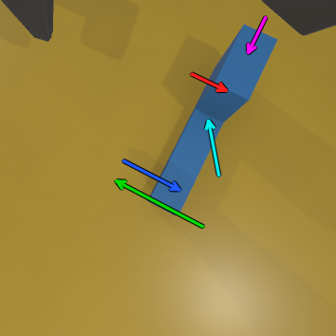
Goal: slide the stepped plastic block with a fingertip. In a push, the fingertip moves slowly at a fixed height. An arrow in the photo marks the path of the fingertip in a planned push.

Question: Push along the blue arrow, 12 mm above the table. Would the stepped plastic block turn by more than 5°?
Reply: Yes.
